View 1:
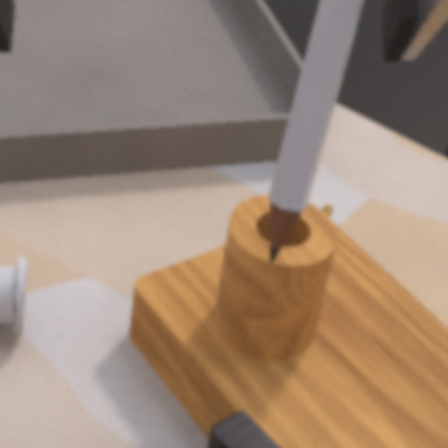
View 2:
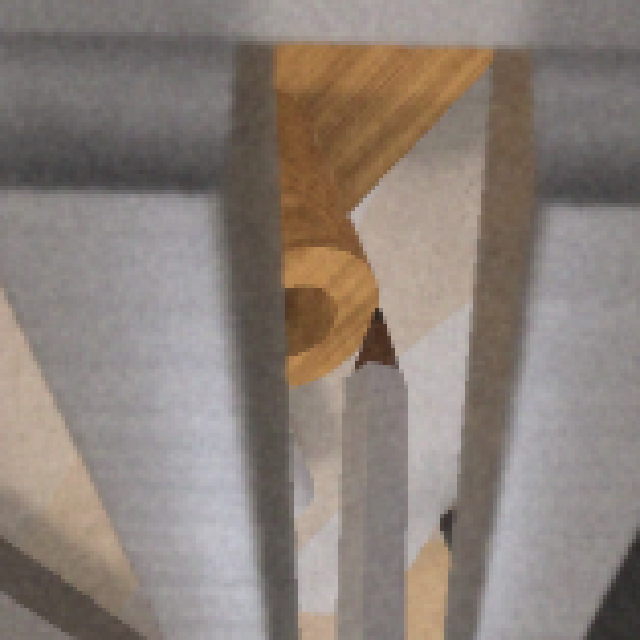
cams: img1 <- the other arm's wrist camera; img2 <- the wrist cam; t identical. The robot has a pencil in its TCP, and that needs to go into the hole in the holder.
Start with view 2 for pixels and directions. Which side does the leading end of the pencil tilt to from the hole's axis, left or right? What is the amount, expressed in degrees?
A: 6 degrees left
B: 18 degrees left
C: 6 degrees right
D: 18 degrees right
D
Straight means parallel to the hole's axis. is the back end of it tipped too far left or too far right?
left
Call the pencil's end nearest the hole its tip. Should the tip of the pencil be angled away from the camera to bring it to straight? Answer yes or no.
no
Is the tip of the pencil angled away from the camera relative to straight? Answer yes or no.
yes
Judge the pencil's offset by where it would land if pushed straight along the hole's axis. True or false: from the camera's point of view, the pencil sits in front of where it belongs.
False
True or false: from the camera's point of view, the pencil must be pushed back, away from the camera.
False
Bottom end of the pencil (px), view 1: (271, 260)
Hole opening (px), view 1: (283, 228)
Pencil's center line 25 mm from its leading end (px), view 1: (299, 157)
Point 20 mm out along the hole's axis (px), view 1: (297, 160)
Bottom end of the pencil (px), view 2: (378, 310)
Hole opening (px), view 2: (293, 322)
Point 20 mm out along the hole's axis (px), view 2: (336, 434)
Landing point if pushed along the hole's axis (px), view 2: (377, 308)
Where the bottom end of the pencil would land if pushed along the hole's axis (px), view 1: (271, 261)
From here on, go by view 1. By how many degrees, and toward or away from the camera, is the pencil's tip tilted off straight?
20 degrees, toward the camera.
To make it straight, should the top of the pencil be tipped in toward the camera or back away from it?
It should be tipped 20 degrees in toward the camera.
